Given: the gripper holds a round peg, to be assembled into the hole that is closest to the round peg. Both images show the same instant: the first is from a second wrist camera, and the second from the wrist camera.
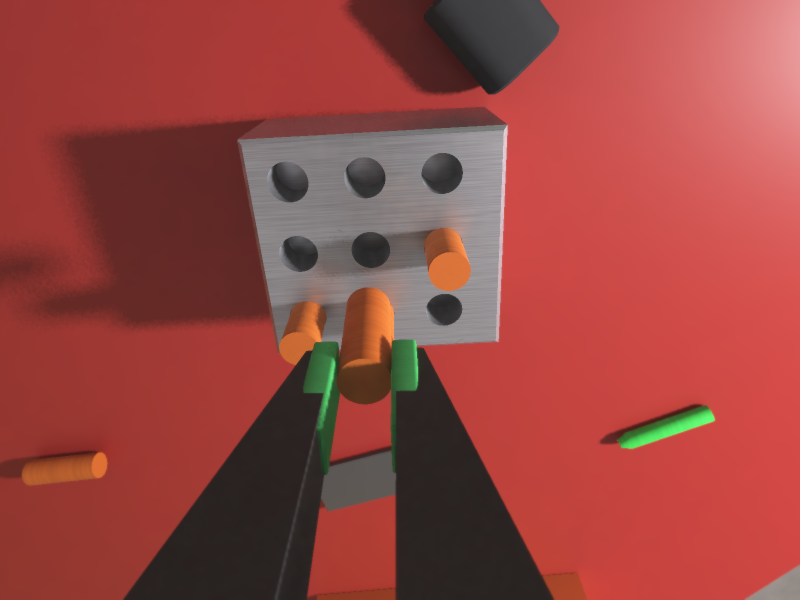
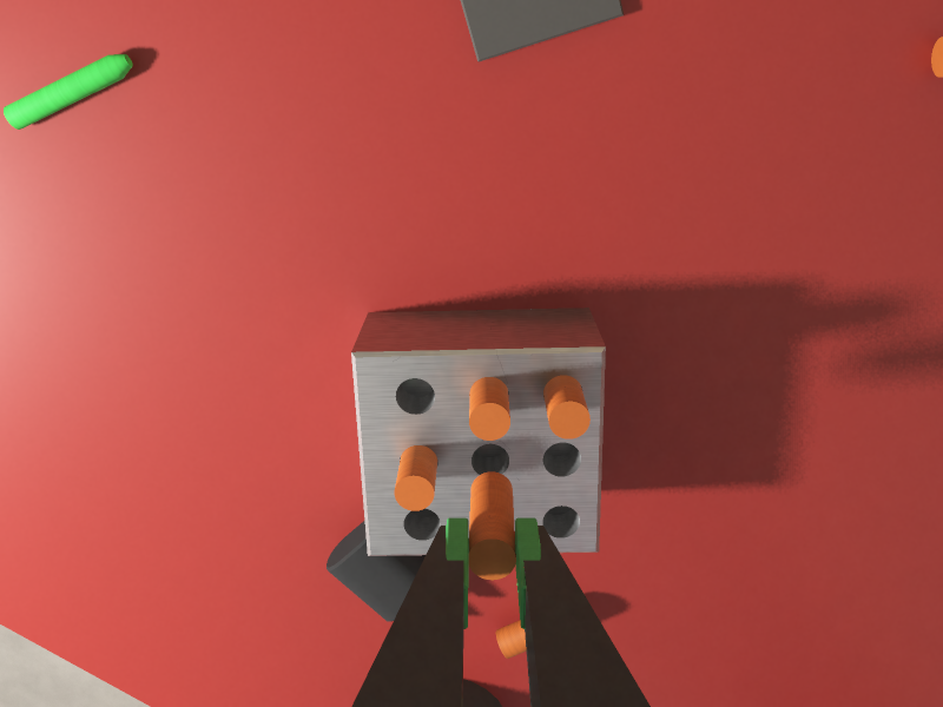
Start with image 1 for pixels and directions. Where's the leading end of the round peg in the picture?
x=368, y=306
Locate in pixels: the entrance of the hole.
x=370, y=250
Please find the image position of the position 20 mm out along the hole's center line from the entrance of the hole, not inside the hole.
x=368, y=277
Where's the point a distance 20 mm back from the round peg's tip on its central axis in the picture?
x=366, y=346
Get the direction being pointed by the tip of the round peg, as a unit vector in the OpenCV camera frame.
[-0.03, -0.46, 0.89]
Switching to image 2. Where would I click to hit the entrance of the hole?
x=490, y=461
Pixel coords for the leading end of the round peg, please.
x=491, y=490
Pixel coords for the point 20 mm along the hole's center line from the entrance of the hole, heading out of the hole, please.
x=491, y=492
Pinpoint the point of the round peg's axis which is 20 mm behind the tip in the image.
x=491, y=528
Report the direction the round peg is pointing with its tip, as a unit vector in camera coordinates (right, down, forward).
[0.02, -0.34, 0.94]
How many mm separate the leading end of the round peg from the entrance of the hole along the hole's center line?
27.9 mm
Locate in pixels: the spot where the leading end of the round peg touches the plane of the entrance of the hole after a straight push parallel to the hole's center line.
x=490, y=446
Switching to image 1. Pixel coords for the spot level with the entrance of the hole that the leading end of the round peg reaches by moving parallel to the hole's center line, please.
x=371, y=265
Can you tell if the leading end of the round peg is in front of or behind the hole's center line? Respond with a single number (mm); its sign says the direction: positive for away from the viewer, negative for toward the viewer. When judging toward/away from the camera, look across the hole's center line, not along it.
5.2
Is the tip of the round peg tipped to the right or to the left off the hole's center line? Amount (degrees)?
1° left
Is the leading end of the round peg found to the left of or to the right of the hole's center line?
Right
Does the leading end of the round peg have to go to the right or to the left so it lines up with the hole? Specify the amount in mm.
0.6 mm left
